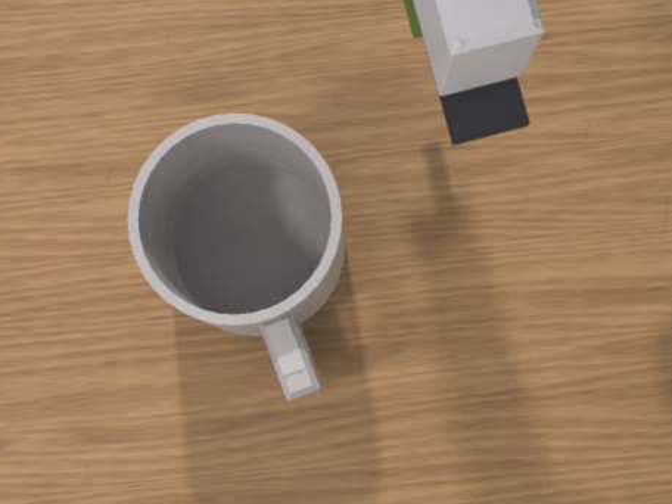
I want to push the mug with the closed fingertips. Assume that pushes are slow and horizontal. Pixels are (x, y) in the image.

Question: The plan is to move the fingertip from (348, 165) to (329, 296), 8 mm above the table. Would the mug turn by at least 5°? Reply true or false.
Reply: true
